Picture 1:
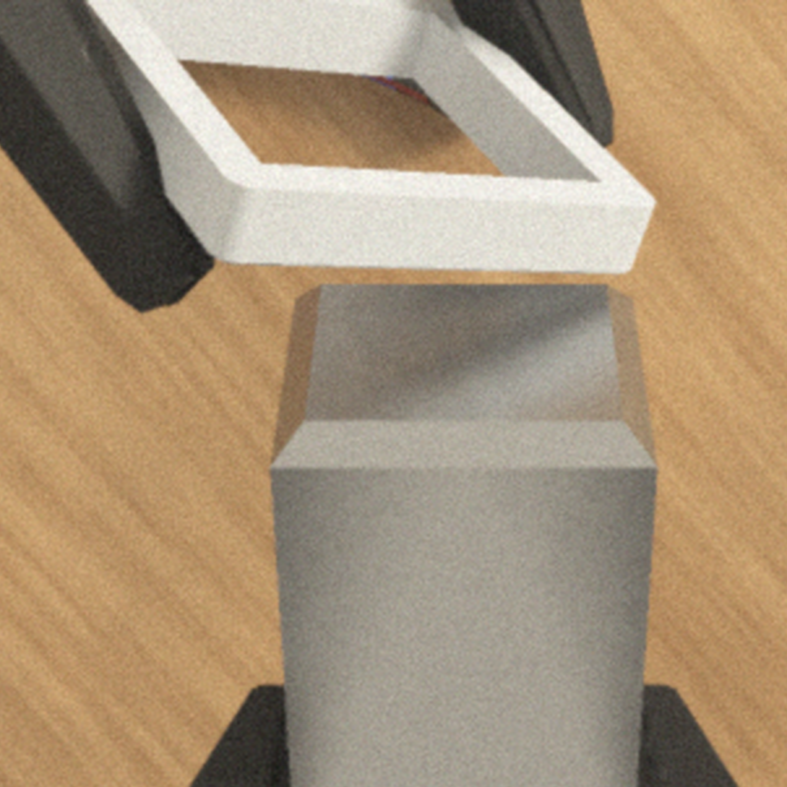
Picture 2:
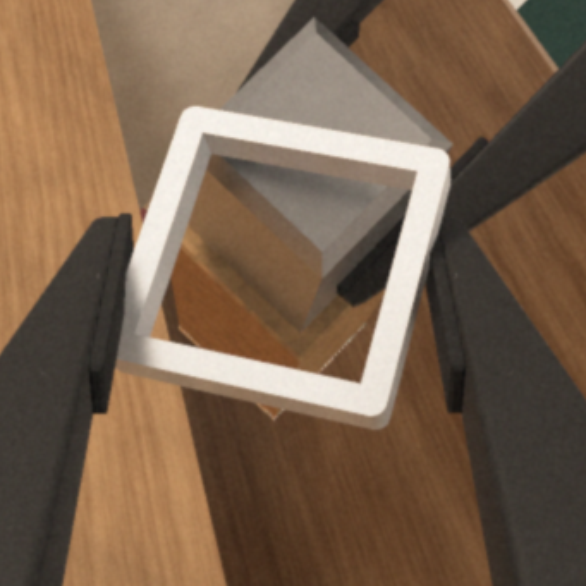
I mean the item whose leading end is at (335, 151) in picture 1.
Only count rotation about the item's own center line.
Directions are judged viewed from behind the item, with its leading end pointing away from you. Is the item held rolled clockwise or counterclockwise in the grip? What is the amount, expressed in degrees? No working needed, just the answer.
15.9° clockwise

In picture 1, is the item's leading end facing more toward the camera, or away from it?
away
